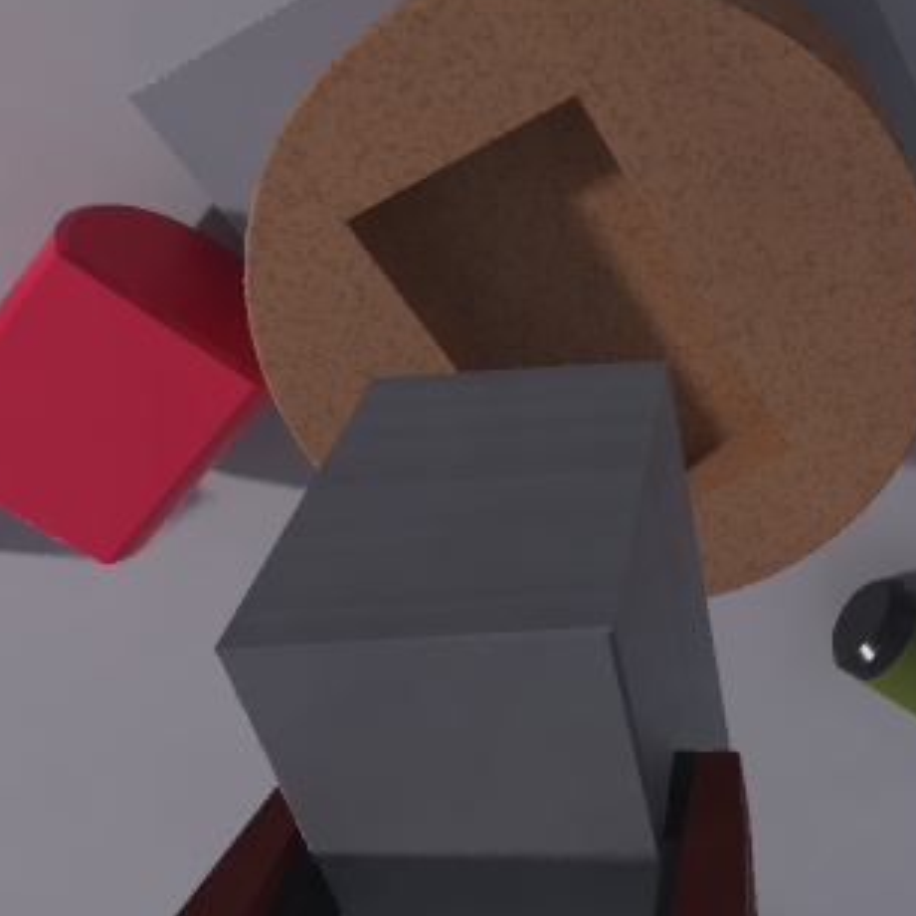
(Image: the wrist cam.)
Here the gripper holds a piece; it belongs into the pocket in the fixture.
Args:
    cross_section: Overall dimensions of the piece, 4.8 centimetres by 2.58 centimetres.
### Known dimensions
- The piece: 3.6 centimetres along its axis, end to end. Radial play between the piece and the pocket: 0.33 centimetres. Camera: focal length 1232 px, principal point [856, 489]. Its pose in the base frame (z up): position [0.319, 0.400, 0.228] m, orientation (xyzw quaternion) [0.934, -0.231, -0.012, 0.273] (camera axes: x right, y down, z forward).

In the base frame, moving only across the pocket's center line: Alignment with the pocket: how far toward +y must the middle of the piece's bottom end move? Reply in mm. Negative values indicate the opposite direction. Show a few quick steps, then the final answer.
Move to the right ≈ -3.1 mm, along [0.75, -0.66, 0.00]
Move away from the viewer ≈ -3.3 mm, along [-0.66, -0.75, 0.00]
y: -3.1 × -0.66 + -3.3 × -0.75 = 4.5 mm
So: 4.5

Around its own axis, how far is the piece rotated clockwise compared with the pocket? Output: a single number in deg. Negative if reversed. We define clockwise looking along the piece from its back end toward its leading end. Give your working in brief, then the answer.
Across its leading end, its midline runs from [446, 585] to [698, 571]
Matched to the pocket, that would run from [467, 622] to [681, 532]
So it's rolled about 23° clockwise
So: 23

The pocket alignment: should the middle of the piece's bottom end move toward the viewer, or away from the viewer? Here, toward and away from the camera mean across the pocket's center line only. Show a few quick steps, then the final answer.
Leading end at [572, 578], pocket at [584, 344]
Gap along the axis ≈ 46.9 mm
Pushed straight in, it lands at [605, 372]
Its miss has a component of 23.2 px away from the viewer
Scale that way ≈ 6.95 px/mm
Offset = 23.2 / 6.95 = 3.3 mm
So: Toward

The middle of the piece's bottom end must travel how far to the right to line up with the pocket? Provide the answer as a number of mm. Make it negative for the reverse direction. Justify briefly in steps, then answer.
Leading end at [572, 578], pocket at [584, 344]
Gap along the axis ≈ 46.9 mm
Pushed straight in, it lands at [605, 372]
Its miss has a component of 24.7 px to the right
Scale that way ≈ 7.88 px/mm
Offset = 24.7 / 7.88 = 3.1 mm
So: -3.1

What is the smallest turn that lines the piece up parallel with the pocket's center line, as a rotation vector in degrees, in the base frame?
[-2, 6, 0]

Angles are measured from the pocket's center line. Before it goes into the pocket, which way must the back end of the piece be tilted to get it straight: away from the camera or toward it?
The back end must be tilted 5° toward the camera.

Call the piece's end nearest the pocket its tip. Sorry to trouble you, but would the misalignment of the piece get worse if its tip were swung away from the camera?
No

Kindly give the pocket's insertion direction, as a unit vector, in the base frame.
[0.00, 0.00, -1.00]

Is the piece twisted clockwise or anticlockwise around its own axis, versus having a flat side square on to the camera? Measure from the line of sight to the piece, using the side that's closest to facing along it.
Anticlockwise

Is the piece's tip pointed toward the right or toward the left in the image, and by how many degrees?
Toward the right, 3°

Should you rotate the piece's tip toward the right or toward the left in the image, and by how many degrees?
Toward the left, 3°
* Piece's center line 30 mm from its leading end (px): [510, 820]
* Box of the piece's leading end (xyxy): [380, 362, 725, 751]
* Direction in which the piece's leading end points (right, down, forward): [-0.03, -0.58, 0.82]
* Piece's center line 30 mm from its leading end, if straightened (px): [536, 800]
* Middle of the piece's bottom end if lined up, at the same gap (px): [544, 545]
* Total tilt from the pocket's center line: 6 degrees
